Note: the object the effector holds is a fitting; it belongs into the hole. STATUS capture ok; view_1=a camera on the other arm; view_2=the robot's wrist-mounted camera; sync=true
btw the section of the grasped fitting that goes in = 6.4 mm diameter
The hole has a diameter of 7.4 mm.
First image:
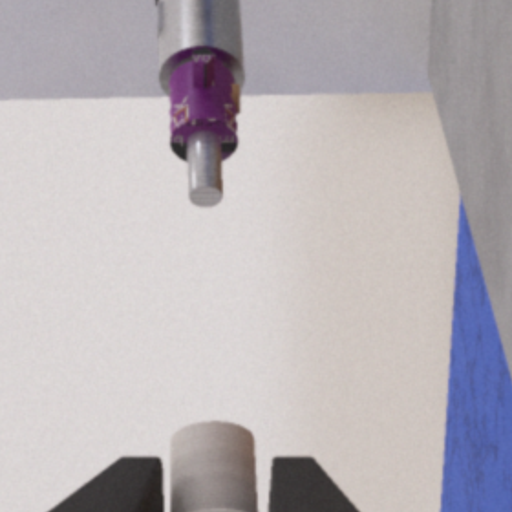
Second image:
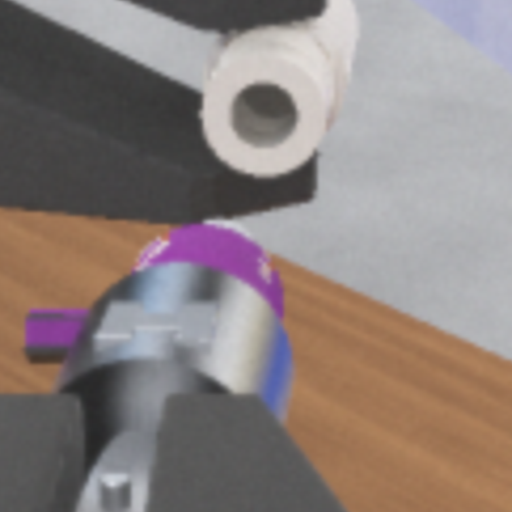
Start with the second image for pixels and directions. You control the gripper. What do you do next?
It's lined up and straight, so push it straight in.

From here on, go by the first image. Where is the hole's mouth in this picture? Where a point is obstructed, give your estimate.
(212, 441)

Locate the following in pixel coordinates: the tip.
(205, 197)

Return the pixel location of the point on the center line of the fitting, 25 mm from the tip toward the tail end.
(202, 100)

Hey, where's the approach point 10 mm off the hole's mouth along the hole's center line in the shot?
(210, 387)

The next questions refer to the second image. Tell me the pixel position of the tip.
(220, 252)

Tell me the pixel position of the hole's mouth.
(263, 115)

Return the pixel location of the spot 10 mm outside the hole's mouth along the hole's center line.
(256, 138)

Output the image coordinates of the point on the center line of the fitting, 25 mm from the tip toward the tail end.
(191, 343)

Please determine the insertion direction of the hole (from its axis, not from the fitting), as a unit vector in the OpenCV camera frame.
[0.04, -0.19, 0.98]

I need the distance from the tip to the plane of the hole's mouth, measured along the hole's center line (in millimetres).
51

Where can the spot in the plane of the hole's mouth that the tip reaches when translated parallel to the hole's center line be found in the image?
(264, 115)

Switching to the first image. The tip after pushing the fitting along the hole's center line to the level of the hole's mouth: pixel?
(212, 441)
